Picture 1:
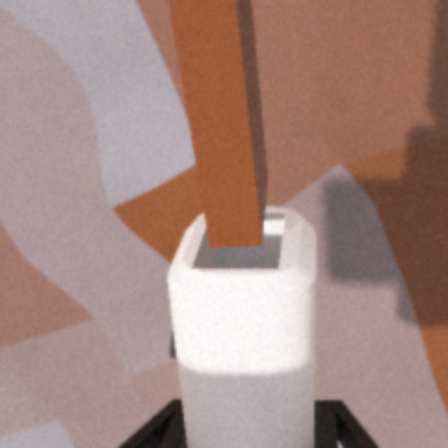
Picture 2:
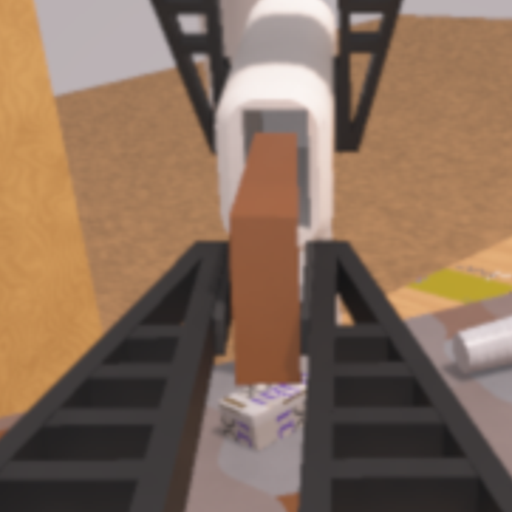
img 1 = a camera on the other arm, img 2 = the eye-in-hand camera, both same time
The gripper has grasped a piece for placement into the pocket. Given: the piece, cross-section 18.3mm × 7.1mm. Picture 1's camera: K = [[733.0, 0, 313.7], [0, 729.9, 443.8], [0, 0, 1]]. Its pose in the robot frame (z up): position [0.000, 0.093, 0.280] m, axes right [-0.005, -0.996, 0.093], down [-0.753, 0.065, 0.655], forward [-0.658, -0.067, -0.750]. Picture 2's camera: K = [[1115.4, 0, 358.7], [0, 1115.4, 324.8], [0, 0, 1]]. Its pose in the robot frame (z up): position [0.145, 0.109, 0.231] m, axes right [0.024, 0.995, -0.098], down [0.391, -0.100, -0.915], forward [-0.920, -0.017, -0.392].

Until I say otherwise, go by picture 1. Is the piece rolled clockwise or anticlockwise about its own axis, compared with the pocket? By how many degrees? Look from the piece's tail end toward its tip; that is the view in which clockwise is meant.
0°
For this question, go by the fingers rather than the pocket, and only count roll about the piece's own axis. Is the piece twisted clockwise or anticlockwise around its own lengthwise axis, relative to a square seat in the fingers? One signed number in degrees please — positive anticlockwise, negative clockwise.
0
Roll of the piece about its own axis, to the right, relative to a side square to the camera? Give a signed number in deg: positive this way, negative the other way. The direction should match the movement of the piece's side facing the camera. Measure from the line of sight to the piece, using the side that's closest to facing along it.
-8
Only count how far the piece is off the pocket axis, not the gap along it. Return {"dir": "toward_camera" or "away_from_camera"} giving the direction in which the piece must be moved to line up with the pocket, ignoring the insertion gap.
{"dir": "toward_camera"}
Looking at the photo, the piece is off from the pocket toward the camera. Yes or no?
No
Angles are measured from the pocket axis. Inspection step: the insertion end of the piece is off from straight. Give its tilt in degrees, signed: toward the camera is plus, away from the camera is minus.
-12°
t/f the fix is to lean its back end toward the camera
false
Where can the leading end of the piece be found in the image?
[240, 211]
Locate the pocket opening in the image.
[242, 238]
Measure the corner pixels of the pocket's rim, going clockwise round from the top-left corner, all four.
[211, 212], [285, 213], [278, 269], [191, 268]
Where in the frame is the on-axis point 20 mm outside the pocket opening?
[234, 87]
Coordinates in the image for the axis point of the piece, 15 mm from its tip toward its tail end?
[227, 106]
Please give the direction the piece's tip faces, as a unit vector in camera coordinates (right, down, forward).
[0.04, 0.66, 0.75]
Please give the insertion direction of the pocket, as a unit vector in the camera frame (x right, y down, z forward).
[-0.01, 0.81, 0.58]
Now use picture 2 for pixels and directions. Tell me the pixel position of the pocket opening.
[277, 171]
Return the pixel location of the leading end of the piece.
[277, 185]
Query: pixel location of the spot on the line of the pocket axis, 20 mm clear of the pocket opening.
[270, 214]
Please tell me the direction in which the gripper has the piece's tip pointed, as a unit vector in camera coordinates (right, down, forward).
[-0.06, -0.27, 0.96]
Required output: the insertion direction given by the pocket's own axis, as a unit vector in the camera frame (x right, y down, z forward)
[-0.01, -0.48, 0.88]
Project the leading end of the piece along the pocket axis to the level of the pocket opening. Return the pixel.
[278, 178]
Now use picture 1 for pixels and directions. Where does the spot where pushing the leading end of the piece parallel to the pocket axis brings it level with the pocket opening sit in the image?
[241, 235]
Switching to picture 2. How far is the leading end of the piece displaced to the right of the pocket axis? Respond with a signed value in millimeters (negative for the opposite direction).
+0.4
